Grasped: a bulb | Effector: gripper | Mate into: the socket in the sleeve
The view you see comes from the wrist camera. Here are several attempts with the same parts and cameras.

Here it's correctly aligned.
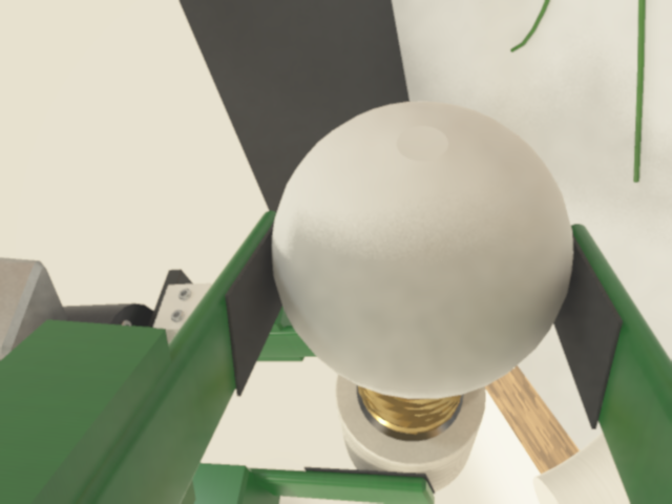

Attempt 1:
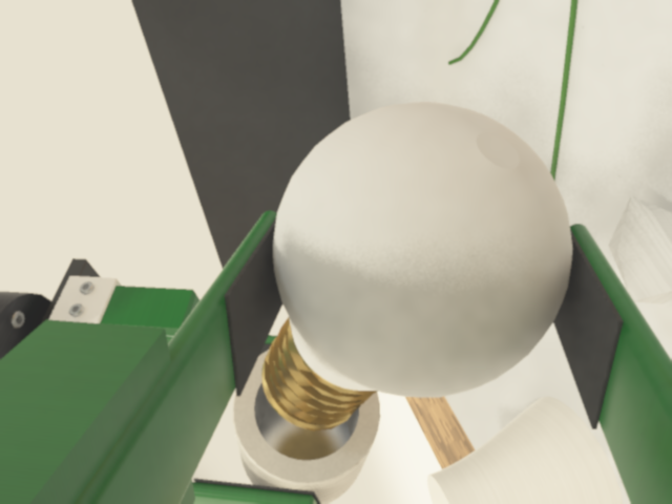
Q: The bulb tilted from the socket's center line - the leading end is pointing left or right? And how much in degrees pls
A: Left, 16°

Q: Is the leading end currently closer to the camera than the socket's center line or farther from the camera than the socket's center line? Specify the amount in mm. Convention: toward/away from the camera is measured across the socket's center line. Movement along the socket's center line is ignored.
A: Farther, 3.1 mm

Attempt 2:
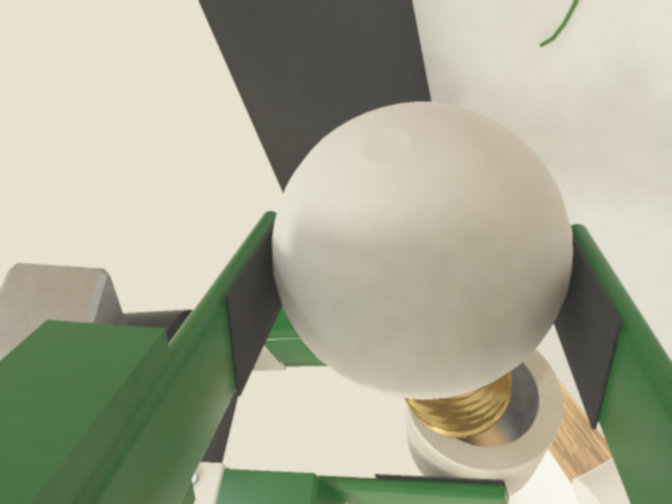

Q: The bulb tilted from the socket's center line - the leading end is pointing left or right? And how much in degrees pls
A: Right, 10°
